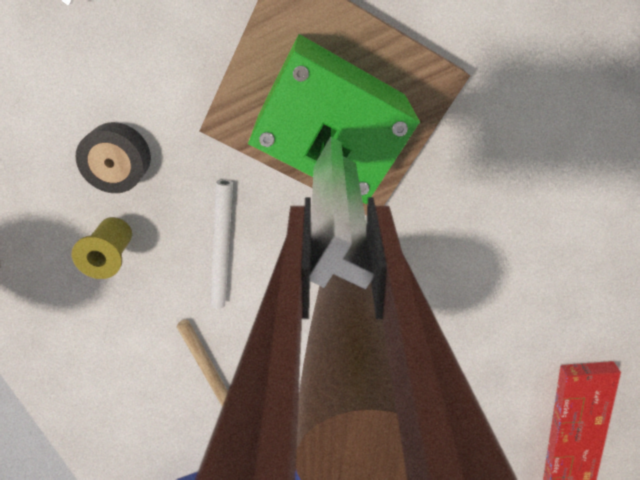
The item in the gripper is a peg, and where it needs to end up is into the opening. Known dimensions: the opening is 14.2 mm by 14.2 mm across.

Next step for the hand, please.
Swing the peg's rear end 2.8° away from the camera, pivoting on its tip. Shift the peg 2 mm left and 1 mm towards the camera. Then guide it straight in.

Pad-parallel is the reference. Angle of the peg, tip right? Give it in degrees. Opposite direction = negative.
+0.4
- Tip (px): (337, 160)
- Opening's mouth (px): (331, 149)
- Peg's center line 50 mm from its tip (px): (341, 215)
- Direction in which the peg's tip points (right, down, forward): [0.01, -0.44, 0.90]
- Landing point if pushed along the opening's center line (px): (337, 150)
